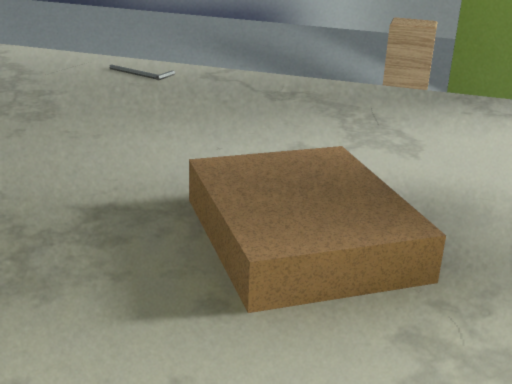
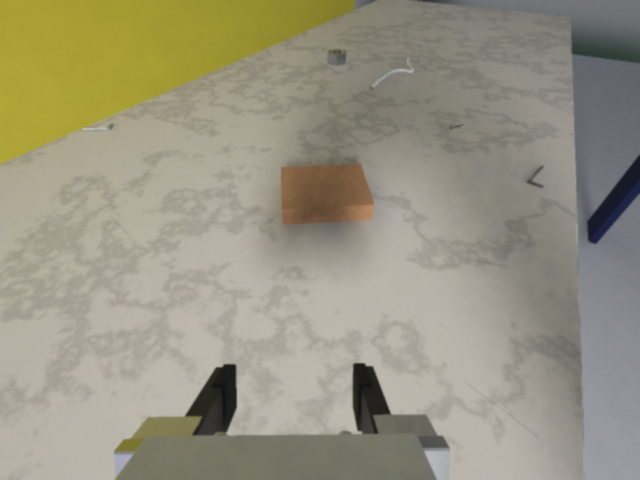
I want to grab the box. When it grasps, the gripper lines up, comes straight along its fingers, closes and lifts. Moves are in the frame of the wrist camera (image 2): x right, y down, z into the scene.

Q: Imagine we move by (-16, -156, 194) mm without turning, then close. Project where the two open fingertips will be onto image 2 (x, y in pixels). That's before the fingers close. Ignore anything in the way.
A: (269, 148) and (318, 148)

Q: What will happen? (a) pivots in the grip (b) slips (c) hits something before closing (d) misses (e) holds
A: d

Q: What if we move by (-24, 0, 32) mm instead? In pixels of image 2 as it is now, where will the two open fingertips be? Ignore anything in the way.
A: (205, 359) and (300, 358)

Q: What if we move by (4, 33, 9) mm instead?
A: (250, 448) and (359, 447)

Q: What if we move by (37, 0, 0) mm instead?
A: (323, 385) and (438, 385)

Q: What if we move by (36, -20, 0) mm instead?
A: (320, 340) and (435, 339)
